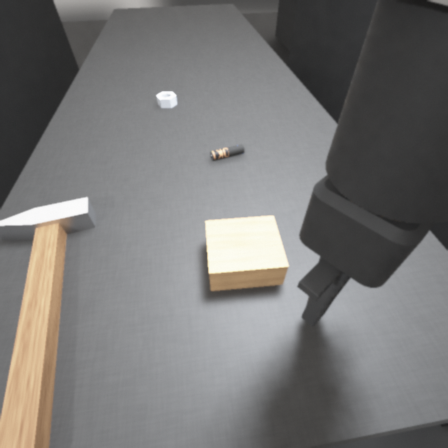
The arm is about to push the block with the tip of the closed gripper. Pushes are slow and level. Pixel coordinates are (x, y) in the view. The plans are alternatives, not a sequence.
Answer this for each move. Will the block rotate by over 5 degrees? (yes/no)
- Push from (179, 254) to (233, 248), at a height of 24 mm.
no
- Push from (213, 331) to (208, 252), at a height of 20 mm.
yes
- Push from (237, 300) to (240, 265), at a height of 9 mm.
no
